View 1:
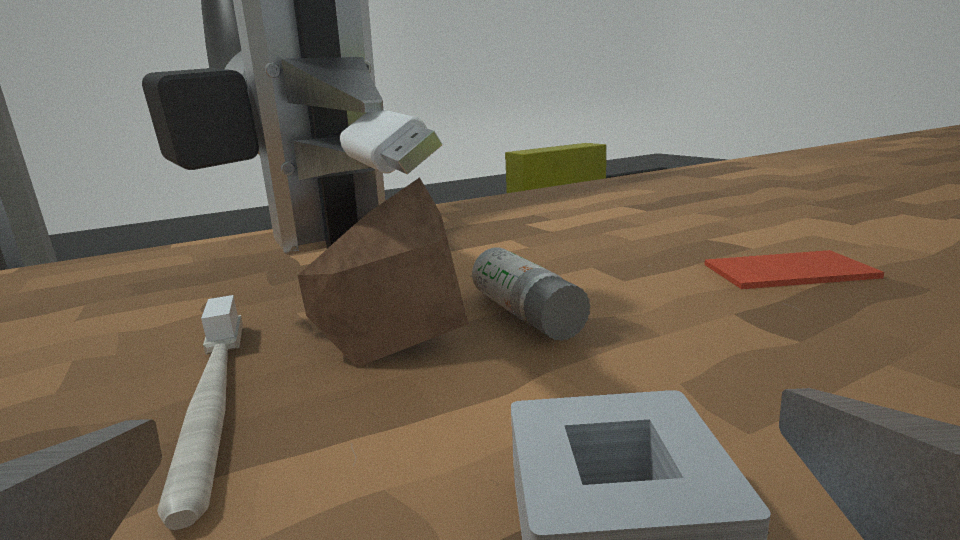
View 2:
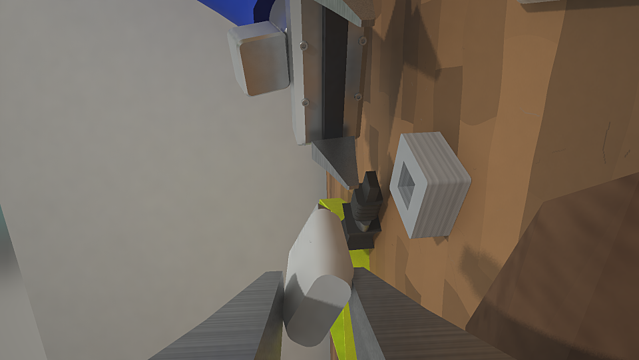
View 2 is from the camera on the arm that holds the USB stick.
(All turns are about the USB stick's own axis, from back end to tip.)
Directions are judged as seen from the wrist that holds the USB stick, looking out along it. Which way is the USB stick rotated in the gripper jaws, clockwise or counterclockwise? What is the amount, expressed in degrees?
Clockwise, 31.9°
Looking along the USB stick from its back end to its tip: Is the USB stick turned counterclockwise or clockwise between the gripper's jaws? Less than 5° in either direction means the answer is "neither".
Clockwise
